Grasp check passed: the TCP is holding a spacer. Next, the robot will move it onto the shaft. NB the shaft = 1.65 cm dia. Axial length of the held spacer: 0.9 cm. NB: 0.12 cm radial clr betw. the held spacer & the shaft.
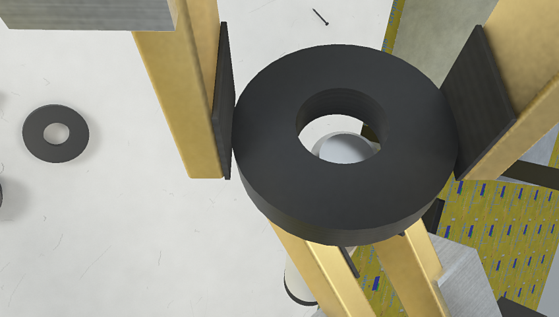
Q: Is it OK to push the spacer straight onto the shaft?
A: No. Swing the spacer's back end 3.2° right, pivoting on its leading end. Shift the spacer 2.4 mm right. Then slide it straight on.
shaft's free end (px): (346, 156)
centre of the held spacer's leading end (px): (338, 148)
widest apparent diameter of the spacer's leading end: 206 px
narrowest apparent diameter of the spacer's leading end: 173 px
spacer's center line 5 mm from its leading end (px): (340, 135)
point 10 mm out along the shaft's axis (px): (354, 131)
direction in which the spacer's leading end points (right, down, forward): [0.05, 0.51, 0.86]
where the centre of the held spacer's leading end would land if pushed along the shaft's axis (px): (337, 151)
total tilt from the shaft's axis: 3.2°
